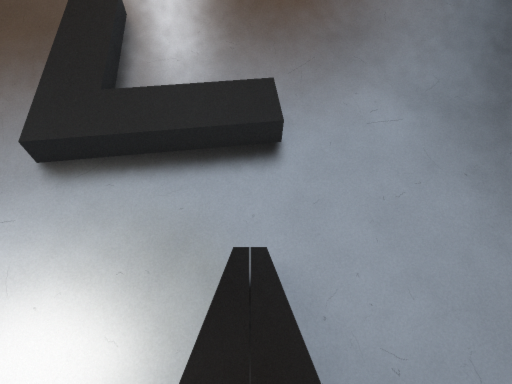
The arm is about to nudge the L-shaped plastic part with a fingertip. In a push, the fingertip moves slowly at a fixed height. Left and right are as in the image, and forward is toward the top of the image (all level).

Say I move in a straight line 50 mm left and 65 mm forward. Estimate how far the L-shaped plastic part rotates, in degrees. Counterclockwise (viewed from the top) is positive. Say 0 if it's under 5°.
0
